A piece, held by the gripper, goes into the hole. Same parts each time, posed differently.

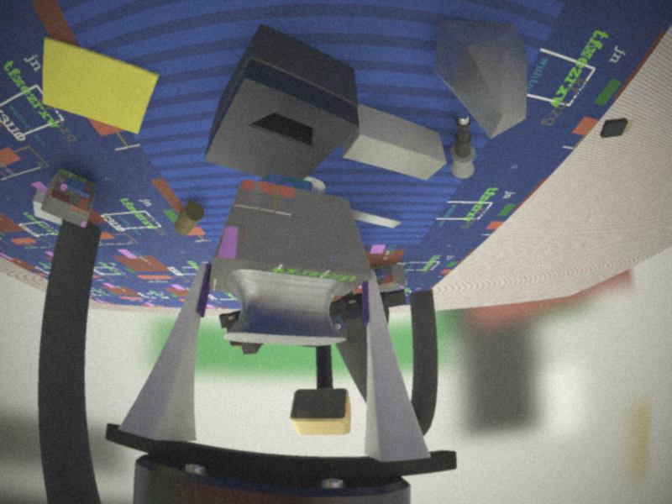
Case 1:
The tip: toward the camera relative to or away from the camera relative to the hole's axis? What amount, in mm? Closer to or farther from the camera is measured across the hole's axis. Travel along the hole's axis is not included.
away, 2 mm
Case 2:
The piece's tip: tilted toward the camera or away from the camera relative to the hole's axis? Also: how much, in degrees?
away, 2 degrees
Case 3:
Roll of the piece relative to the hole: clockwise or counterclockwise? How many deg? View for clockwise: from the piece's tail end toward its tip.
counterclockwise, 11 degrees
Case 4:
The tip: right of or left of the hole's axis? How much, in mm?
right, 2 mm
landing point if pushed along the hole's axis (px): [291, 131]
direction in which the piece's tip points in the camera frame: [-0.04, -0.91, 0.41]

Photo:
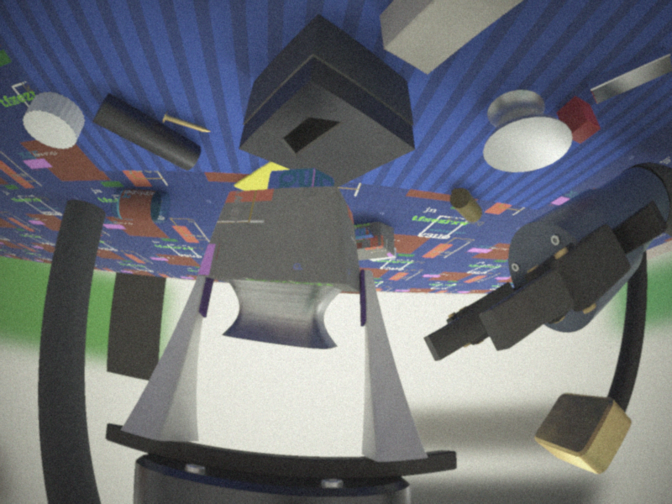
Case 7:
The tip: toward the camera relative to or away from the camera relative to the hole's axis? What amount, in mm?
toward, 4 mm
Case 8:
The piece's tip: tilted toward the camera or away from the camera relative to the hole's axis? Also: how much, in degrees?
toward, 5 degrees
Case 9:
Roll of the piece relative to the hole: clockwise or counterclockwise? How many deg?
clockwise, 36 degrees
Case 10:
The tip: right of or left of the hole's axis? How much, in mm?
left, 2 mm
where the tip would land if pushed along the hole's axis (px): [301, 129]
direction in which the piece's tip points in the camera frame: [0.07, -0.97, 0.22]

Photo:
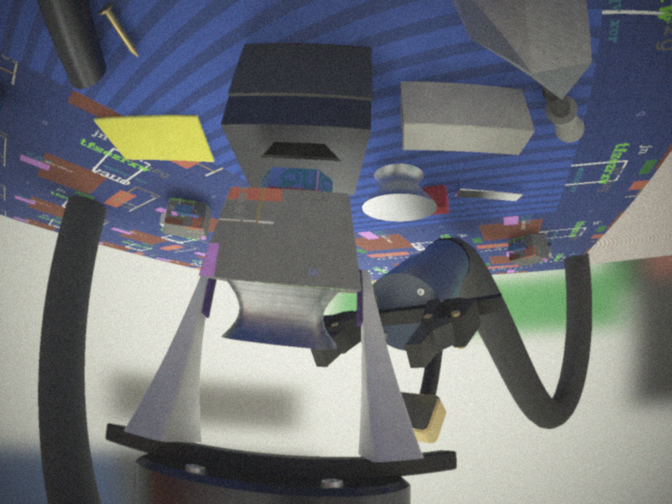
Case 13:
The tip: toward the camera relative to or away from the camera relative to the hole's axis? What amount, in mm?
toward, 5 mm
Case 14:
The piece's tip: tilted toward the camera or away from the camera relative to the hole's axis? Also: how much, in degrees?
toward, 4 degrees
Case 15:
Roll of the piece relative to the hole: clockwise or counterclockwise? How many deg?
counterclockwise, 2 degrees
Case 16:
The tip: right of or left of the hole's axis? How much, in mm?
0 mm
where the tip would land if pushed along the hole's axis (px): [299, 145]
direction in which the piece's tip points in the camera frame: [0.07, -0.98, 0.17]

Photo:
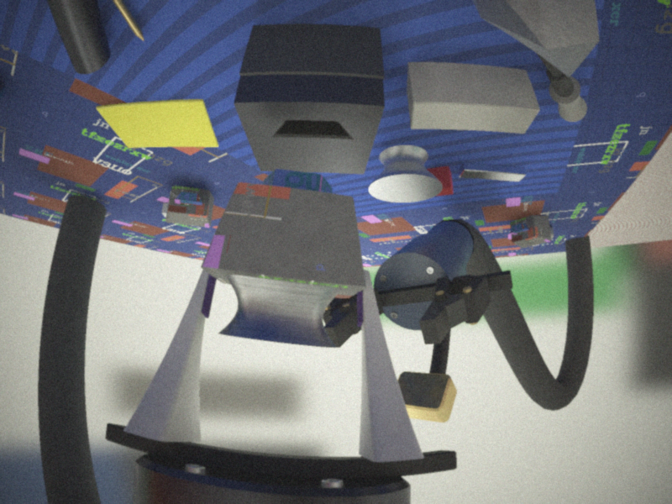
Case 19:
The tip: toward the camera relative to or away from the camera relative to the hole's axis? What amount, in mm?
away, 2 mm
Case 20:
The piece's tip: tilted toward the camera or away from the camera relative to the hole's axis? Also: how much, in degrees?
away, 4 degrees
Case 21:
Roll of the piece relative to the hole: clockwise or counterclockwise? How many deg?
clockwise, 5 degrees
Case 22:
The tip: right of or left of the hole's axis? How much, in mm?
left, 4 mm
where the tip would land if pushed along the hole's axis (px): [302, 131]
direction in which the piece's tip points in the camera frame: [0.09, -0.96, 0.27]
